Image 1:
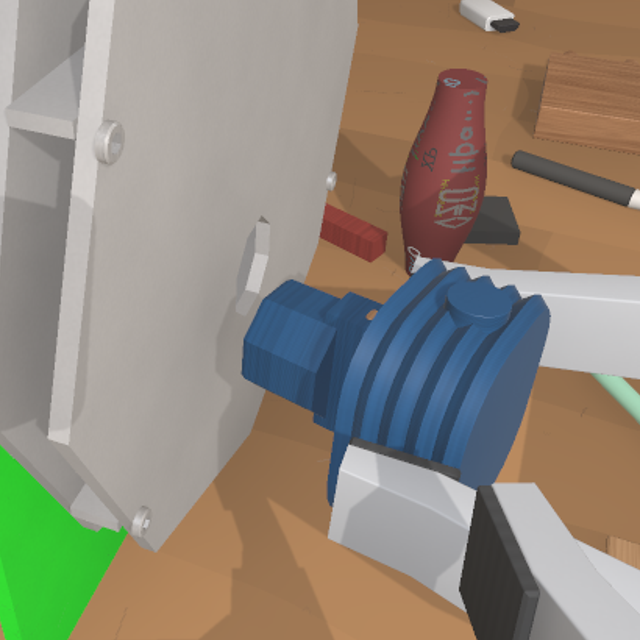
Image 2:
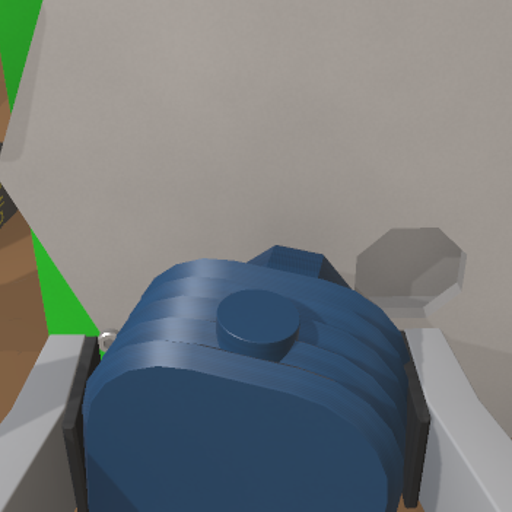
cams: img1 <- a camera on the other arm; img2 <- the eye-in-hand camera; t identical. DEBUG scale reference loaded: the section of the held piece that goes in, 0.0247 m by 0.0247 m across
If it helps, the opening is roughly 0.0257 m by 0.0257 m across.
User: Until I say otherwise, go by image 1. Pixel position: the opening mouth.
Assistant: [253, 266]
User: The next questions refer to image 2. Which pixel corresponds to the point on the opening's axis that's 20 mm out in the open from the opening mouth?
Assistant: [430, 330]
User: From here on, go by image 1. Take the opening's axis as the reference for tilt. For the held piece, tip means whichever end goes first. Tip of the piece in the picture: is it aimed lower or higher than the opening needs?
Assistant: higher
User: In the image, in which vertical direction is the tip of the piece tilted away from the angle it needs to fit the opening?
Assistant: Up
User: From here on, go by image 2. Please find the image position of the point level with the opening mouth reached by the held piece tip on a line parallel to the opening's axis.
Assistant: [289, 257]
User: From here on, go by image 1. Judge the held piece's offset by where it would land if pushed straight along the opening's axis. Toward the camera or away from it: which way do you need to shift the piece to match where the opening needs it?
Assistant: Away
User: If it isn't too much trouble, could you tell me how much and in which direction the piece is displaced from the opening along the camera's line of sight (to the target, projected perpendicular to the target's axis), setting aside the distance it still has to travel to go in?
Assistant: 25.2 mm toward the camera
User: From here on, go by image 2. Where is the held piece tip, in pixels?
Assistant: [293, 295]
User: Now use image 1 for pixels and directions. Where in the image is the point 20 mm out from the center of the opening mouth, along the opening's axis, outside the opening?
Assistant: [327, 284]
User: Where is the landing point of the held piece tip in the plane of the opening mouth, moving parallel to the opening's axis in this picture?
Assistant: [212, 316]
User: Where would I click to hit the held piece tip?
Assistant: [271, 332]
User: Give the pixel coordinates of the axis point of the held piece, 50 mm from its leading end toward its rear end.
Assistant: [480, 424]
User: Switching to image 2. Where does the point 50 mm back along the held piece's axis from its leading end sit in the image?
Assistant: [233, 486]
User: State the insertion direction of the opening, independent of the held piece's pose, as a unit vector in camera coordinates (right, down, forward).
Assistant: [-0.02, -0.45, 0.89]
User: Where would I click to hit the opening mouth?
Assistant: [409, 274]
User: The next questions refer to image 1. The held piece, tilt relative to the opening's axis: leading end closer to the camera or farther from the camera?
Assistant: farther
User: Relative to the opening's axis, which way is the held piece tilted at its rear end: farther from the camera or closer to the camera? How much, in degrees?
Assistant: closer, 12°
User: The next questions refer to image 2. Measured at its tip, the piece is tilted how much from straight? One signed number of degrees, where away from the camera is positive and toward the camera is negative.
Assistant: +5°
